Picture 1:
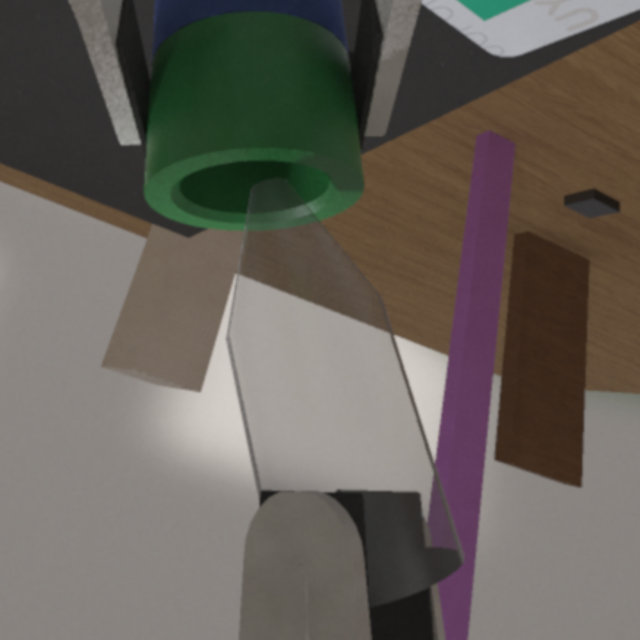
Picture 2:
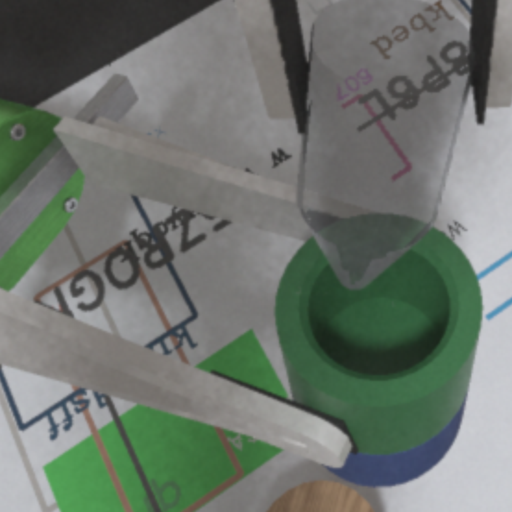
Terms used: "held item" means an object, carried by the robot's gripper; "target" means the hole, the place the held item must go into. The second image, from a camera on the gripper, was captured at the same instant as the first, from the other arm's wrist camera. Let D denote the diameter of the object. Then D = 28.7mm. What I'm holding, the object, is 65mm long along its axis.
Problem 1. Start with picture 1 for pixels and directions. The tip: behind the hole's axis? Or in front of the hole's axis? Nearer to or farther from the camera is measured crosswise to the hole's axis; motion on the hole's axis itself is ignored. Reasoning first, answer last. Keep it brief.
Picture 1: tip at (269, 185), hole at (254, 195)
Picture 2: tip at (354, 276), hole at (379, 301)
Let g be the gap along the axis, d the offset away from picture 1's camera, and s the offset to the right in picture 1
s ≈ 3.0 mm
In picture 1 it looks -1.9 mm out along the axis: 0.93 g + 0.37 d = -1.9
In picture 2 it looks -5.4 mm across the axis (right is positive): 0.91 d + 0.42 s = -5.4
Solving: g = 0.9 mm, d = -7.3 mm
Final answer: in front
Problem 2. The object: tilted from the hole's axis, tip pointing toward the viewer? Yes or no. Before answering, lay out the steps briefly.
If it were straight, the object would be seen about 68° from end-on
It's seen about 71° from end-on
Its rear end leans 71 - 68 = 3° away from the viewer, so its tip points toward the viewer
Final answer: yes
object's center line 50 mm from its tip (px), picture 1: (343, 470)
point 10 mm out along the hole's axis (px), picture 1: (256, 242)
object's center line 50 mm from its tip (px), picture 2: (384, 105)
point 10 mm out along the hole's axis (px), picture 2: (378, 279)
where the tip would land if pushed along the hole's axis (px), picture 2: (354, 278)
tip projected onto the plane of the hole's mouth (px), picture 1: (269, 181)
